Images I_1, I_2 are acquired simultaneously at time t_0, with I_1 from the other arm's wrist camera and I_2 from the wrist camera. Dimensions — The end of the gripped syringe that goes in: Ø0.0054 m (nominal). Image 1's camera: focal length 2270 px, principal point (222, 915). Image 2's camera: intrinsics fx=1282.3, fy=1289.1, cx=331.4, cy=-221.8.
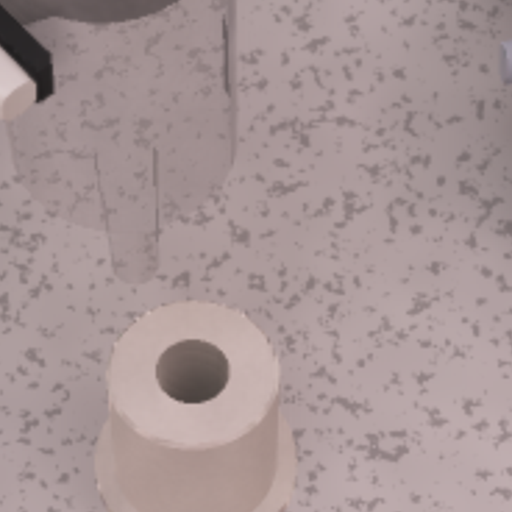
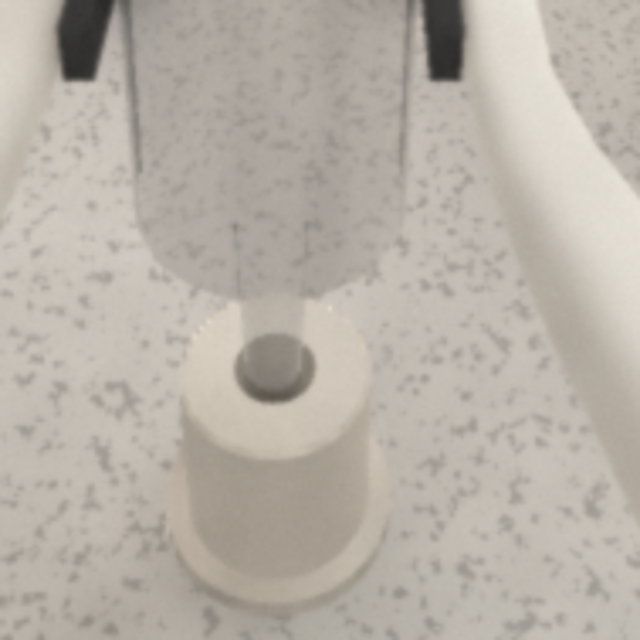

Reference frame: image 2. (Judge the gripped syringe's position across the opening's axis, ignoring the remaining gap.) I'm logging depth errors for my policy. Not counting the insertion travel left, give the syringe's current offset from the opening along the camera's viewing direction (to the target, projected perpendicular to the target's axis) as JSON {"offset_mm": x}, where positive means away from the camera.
{"offset_mm": -7}
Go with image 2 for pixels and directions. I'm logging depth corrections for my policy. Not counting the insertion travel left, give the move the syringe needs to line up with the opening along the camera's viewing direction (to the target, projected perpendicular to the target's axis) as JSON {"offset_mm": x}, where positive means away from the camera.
{"offset_mm": 7}
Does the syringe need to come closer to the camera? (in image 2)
No.
